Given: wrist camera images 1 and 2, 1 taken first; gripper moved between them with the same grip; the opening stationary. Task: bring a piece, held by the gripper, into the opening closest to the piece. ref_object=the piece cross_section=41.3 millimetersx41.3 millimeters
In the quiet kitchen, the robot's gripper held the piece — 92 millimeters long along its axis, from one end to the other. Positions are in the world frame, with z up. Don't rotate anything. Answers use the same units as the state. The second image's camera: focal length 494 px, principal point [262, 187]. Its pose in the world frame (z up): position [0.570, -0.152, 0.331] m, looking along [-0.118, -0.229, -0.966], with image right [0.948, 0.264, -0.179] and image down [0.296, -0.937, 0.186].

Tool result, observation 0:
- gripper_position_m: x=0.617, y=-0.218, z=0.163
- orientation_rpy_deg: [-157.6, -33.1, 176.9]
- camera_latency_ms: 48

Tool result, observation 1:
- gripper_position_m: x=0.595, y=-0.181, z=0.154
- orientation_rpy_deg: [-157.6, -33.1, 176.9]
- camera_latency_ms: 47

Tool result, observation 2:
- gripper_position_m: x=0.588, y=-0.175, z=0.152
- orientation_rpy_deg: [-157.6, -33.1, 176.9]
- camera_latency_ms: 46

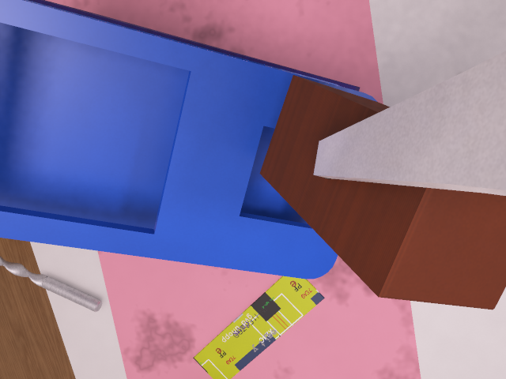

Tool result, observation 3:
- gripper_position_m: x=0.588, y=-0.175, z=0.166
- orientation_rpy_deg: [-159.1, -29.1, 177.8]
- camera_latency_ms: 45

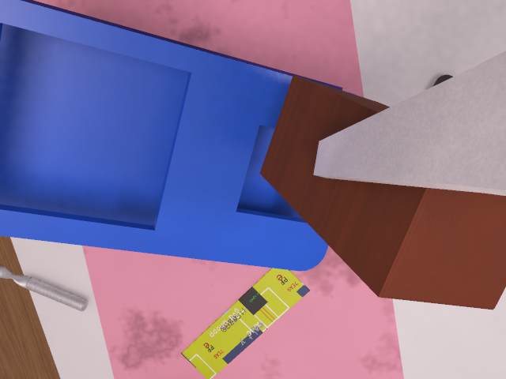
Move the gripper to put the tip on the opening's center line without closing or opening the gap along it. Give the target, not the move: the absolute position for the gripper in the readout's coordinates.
x=0.592, y=-0.200, z=0.164
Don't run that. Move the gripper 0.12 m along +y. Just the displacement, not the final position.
x=0.000, y=0.120, z=0.000
